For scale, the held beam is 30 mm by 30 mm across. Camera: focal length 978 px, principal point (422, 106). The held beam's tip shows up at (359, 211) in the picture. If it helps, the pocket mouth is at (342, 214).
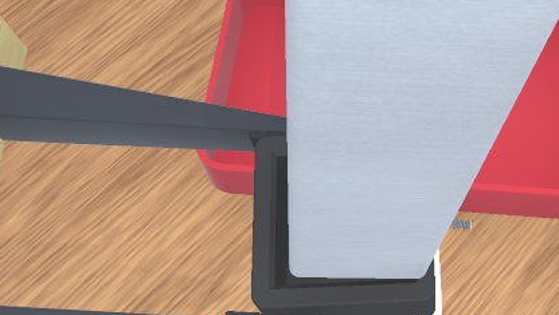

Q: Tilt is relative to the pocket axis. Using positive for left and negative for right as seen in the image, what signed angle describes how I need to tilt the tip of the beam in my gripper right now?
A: -7°
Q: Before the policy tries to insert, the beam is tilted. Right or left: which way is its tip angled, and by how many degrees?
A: Left, 7 degrees
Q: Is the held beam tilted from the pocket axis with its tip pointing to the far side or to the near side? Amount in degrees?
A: Far side, 2°
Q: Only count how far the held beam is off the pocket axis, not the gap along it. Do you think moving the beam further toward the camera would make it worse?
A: Yes
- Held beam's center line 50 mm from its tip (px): (376, 128)
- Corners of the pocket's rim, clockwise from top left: (276, 154), (407, 148), (412, 277), (273, 284)
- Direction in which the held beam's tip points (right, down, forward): [-0.12, 0.39, 0.91]
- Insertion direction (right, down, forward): [0.01, 0.40, 0.92]
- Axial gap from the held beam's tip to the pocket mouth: 2 mm
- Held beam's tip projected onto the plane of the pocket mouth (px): (359, 214)
